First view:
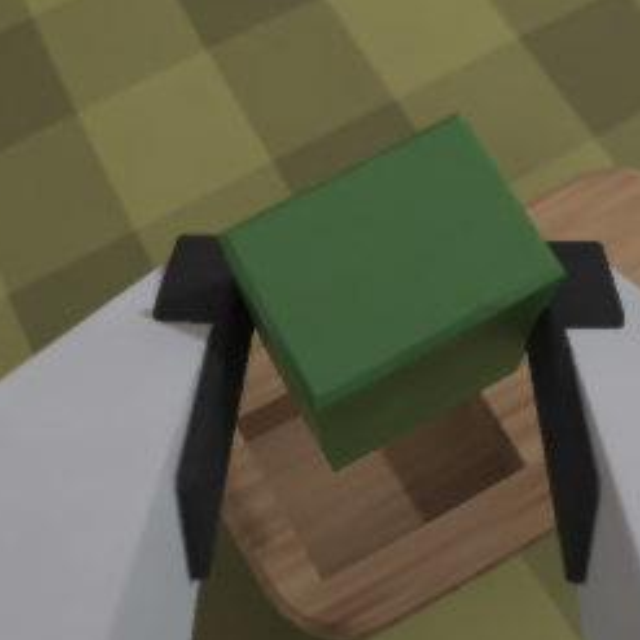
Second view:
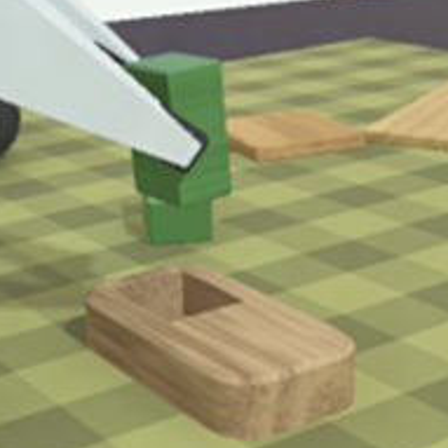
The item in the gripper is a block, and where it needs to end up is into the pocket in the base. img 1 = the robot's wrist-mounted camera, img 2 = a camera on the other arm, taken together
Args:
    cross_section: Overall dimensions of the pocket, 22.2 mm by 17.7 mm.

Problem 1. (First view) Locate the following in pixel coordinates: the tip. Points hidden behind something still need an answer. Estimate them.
[388, 359]
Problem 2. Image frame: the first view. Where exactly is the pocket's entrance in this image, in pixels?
[379, 445]
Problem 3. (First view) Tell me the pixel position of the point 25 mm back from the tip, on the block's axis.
[389, 256]
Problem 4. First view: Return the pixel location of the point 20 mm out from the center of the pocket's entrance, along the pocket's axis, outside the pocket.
[378, 388]
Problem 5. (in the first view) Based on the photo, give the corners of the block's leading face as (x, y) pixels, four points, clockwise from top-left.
[271, 346], [437, 258], [506, 369], [337, 464]
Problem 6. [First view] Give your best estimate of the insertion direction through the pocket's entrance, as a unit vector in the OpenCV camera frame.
[-0.06, 0.51, 0.86]
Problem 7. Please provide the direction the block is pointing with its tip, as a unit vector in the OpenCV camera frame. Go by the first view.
[-0.06, 0.45, 0.89]
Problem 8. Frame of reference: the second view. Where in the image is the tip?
[183, 194]
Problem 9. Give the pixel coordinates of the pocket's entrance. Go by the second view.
[176, 295]
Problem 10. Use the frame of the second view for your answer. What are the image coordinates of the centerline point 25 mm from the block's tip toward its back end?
[170, 65]
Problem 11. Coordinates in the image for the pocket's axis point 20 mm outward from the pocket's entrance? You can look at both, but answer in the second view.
[172, 199]
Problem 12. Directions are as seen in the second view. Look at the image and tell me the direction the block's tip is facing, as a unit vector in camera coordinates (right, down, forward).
[0.11, 0.93, 0.36]
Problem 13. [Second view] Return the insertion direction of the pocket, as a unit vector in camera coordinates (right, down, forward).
[0.04, 0.93, 0.36]
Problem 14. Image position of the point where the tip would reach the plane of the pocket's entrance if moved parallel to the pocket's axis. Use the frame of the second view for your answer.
[186, 295]
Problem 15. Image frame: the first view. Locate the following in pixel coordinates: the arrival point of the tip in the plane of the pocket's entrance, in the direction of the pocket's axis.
[387, 424]
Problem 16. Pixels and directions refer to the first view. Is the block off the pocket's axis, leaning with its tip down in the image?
No
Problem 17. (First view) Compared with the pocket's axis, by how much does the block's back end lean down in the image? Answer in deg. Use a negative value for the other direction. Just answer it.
+4
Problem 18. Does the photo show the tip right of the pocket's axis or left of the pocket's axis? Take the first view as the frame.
Right
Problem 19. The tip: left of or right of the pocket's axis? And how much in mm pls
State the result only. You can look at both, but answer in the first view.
Right, 0.8 mm
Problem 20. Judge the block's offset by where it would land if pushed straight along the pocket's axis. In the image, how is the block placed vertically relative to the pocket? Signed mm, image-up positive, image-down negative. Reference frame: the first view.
+2.1 mm
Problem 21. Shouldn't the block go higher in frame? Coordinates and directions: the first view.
No
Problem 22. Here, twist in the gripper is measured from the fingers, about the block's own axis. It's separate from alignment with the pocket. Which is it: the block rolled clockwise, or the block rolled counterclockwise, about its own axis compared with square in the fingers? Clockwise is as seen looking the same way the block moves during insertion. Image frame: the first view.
Counterclockwise
